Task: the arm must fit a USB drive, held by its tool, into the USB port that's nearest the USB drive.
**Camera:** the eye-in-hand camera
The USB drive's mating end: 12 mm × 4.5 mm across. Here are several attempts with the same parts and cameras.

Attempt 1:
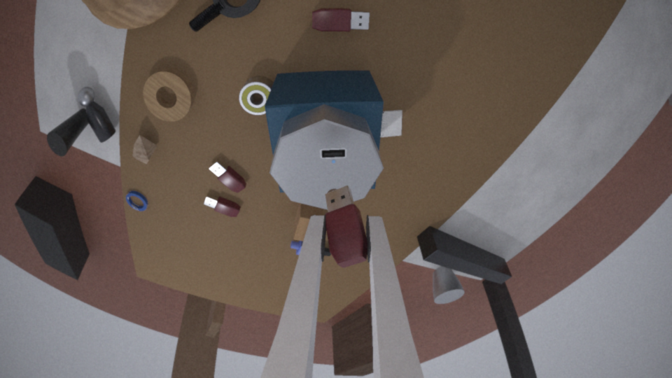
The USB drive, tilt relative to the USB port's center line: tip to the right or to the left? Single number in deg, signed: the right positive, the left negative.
-6
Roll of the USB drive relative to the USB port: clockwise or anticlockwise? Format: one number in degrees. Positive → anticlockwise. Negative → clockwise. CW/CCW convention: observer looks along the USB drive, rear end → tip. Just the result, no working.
24
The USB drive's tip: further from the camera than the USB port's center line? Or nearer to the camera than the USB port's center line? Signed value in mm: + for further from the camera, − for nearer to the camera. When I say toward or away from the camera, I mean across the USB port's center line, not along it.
5.2
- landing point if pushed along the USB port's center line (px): [335, 161]

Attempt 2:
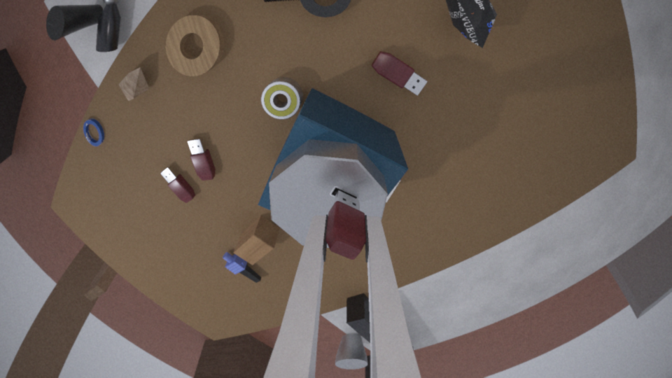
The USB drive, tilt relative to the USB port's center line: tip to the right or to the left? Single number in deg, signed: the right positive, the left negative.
1
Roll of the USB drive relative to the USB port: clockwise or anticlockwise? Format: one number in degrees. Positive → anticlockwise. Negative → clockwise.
0
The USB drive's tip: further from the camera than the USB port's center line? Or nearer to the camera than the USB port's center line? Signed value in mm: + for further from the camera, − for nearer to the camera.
0.4
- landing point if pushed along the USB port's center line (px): [347, 196]

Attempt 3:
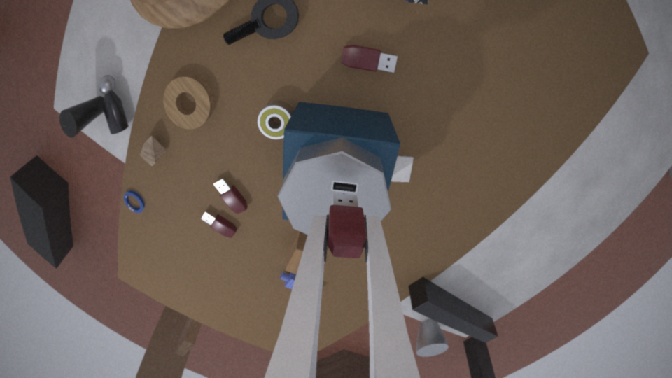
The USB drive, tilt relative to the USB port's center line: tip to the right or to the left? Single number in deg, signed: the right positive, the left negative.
-3
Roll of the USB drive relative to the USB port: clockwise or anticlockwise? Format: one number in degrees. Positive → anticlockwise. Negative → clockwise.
0
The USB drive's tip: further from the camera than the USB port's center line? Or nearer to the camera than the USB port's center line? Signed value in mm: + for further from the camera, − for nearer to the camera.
-1.7
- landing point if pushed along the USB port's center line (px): [344, 184]

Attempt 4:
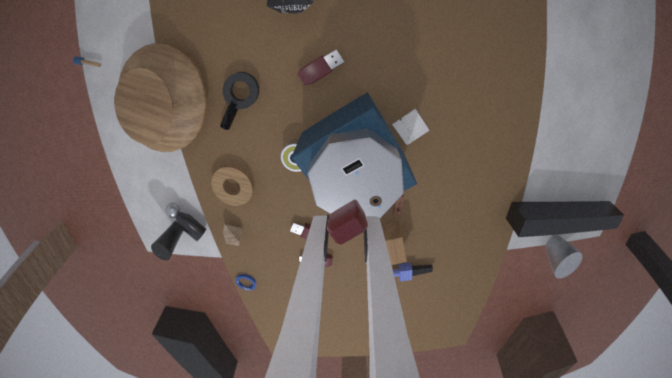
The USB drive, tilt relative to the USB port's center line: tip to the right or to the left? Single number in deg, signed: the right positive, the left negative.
-1
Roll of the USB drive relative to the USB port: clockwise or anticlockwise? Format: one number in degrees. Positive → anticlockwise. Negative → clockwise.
-1
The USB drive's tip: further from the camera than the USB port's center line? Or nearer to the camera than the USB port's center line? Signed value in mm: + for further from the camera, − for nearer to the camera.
3.6
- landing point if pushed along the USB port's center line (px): [346, 172]

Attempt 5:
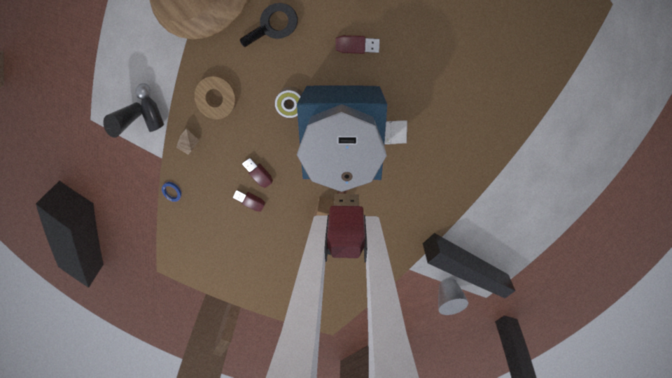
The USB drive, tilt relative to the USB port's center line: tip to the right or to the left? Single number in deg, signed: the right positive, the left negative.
0
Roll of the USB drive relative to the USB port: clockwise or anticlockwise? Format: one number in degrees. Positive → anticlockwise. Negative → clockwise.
0
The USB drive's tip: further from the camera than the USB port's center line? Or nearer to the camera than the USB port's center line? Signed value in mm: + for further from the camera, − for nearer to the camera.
0.0
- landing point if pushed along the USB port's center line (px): [347, 140]

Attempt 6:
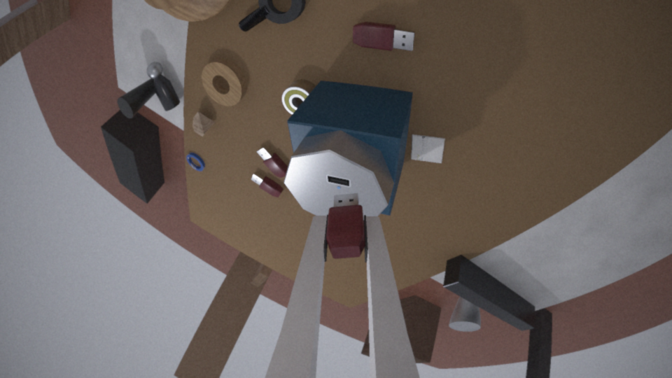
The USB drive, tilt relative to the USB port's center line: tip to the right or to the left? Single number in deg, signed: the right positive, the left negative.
-12
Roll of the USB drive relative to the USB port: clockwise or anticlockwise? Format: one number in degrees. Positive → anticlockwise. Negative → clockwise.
8
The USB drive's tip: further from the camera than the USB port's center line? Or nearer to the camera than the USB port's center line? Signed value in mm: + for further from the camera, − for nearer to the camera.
-7.2
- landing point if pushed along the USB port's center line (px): [354, 178]

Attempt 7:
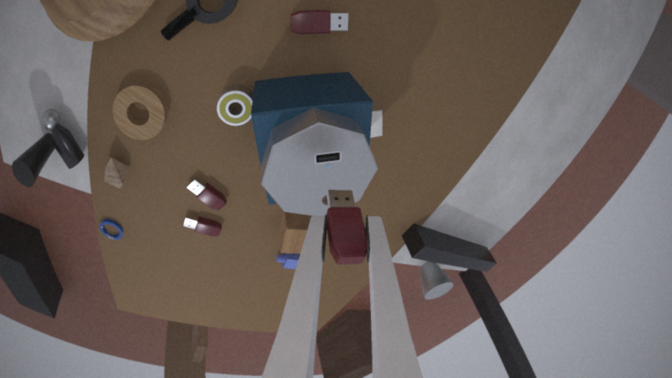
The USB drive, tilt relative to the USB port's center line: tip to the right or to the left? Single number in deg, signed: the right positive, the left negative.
6
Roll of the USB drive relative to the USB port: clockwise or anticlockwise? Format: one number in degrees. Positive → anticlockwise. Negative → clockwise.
-9
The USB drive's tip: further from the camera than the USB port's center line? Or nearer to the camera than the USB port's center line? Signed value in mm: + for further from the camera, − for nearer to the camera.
8.5
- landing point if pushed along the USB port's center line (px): [331, 169]

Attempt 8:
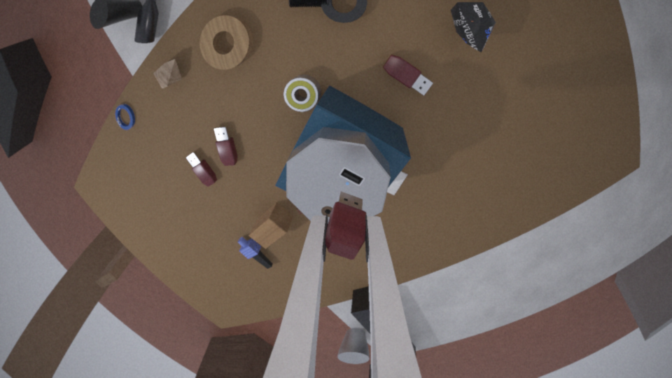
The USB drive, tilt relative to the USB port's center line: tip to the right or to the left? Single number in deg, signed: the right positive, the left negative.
0
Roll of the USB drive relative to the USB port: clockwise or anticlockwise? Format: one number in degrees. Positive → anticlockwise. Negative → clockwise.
9
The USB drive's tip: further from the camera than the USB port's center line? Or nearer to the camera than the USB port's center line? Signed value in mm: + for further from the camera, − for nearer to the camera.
-1.4
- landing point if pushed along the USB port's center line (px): [353, 174]
